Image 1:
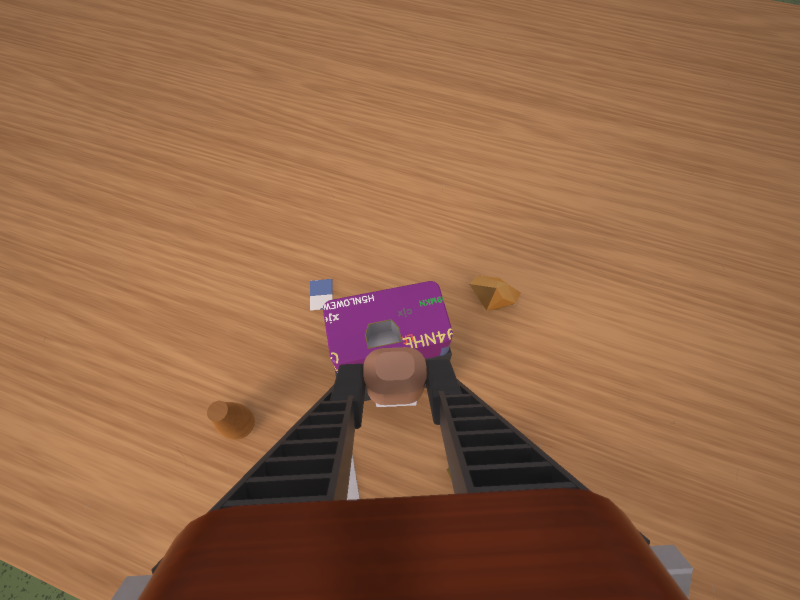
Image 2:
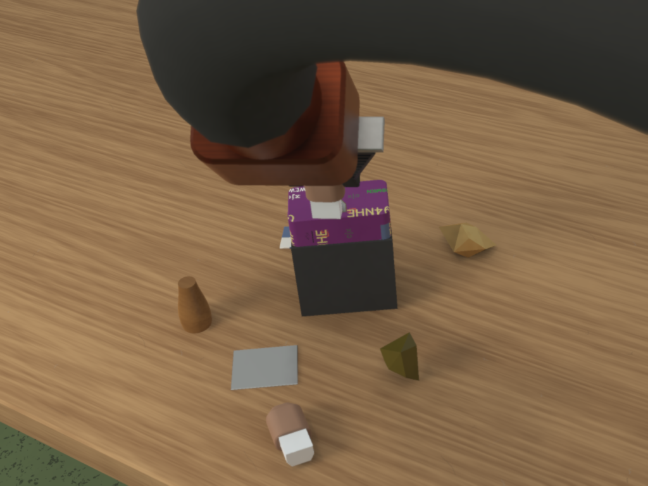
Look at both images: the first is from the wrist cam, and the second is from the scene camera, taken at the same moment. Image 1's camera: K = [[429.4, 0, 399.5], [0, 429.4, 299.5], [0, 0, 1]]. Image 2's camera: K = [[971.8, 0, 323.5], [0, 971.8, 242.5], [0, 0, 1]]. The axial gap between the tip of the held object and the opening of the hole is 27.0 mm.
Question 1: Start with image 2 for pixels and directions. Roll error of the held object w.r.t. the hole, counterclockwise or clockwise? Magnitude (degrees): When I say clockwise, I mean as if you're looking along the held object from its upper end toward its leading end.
9 degrees clockwise
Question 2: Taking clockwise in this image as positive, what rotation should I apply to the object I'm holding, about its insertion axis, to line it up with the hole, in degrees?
-9°
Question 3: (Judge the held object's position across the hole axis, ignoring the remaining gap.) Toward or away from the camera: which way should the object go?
Away from the camera
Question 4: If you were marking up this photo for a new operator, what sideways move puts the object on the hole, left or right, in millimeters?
Right, 3.1 mm
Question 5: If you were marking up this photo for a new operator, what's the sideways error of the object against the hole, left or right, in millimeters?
Left, 3.1 mm
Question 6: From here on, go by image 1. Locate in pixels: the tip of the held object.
(395, 391)
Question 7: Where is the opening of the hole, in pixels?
(382, 333)
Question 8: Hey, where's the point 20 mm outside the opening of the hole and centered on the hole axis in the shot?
(381, 318)
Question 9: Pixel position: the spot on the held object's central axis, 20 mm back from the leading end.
(395, 380)
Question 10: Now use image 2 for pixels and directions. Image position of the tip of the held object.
(328, 212)
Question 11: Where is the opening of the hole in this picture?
(332, 206)
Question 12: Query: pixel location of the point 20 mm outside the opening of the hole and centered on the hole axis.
(329, 183)
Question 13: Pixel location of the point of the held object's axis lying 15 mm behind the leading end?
(325, 193)
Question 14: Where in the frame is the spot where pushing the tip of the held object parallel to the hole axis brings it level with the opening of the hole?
(332, 244)
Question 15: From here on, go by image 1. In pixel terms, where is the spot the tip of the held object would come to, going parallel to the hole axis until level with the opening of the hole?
(396, 405)
